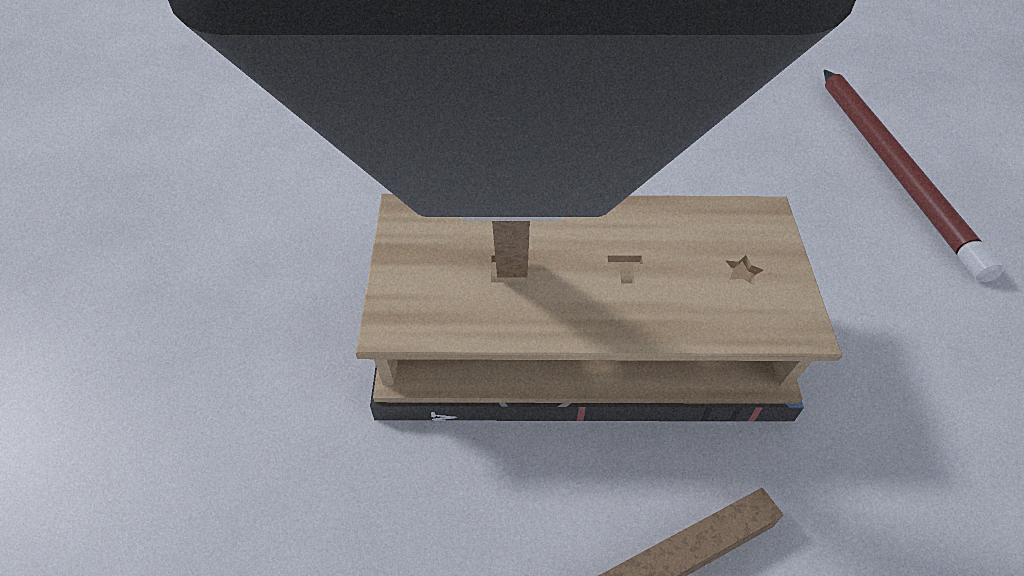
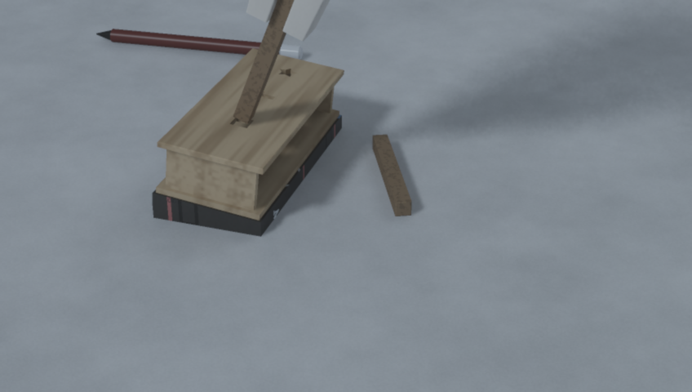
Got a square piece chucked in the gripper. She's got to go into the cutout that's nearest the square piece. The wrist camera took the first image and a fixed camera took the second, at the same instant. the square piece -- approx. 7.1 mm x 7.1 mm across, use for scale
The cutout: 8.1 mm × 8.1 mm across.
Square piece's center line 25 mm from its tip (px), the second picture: (260, 71)
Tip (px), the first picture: (512, 263)
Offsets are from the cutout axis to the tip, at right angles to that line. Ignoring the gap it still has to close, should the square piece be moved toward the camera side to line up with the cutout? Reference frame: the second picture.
Yes
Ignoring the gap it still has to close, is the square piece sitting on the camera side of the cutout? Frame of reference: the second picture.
No
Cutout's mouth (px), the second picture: (241, 122)
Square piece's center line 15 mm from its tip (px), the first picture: (511, 237)
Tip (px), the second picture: (243, 117)
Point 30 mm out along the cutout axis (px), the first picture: (509, 178)
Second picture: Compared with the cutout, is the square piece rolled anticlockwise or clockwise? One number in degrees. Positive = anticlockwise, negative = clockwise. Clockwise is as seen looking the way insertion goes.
0
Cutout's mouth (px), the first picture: (508, 268)
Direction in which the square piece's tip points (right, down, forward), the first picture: [0.01, 0.33, 0.94]
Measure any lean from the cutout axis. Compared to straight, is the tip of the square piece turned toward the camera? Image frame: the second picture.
No
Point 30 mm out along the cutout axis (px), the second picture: (246, 59)
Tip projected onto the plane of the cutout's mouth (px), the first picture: (512, 269)
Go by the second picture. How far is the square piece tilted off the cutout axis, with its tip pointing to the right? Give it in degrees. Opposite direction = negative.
-14
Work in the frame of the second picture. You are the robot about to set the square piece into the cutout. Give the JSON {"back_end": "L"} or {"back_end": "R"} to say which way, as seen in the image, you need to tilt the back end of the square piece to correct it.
{"back_end": "L"}
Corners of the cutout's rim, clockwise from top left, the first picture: (491, 255), (524, 255), (525, 282), (491, 282)
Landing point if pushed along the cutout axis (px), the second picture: (242, 121)
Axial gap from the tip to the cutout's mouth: 2.0 mm
